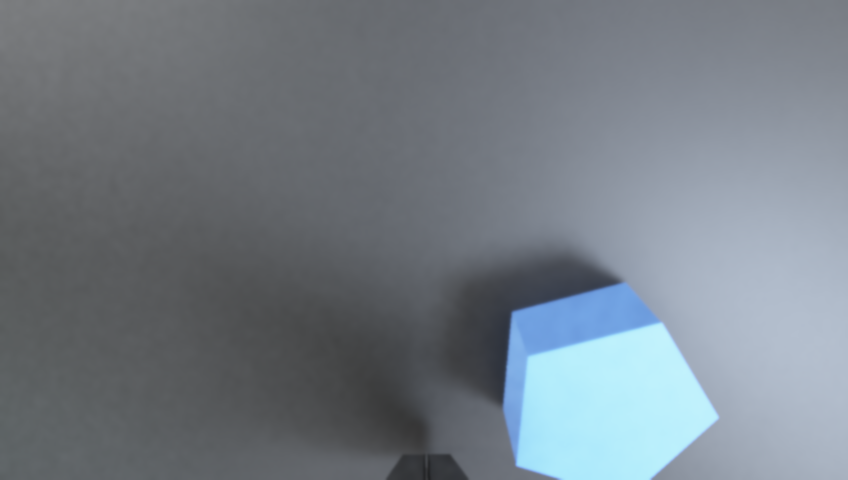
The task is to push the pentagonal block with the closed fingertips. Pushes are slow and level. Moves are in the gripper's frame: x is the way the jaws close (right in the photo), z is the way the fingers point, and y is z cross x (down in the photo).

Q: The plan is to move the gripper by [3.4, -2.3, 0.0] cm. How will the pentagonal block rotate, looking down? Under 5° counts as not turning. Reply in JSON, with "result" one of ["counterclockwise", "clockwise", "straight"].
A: {"result": "straight"}

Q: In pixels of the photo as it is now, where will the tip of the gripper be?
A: [569, 385]

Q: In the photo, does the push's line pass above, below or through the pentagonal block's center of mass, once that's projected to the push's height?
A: Through it
